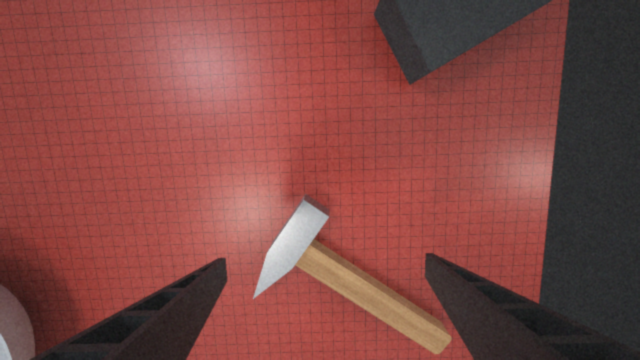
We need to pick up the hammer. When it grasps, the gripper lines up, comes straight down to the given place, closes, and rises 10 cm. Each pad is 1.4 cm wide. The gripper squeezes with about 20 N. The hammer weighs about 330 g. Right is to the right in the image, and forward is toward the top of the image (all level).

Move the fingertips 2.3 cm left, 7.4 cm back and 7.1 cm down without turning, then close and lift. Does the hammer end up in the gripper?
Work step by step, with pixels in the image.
Open fingertips: [234, 308] and [360, 305]
Their height above the table: 1.0 cm
Way in: a finger hits the hammer at [366, 303].
Answer: No.
